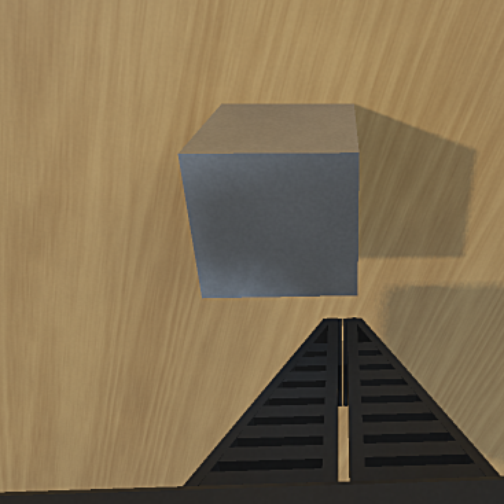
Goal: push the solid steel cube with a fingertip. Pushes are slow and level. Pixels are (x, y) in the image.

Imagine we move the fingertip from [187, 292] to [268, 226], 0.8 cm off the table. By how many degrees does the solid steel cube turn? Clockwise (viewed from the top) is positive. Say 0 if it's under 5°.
0
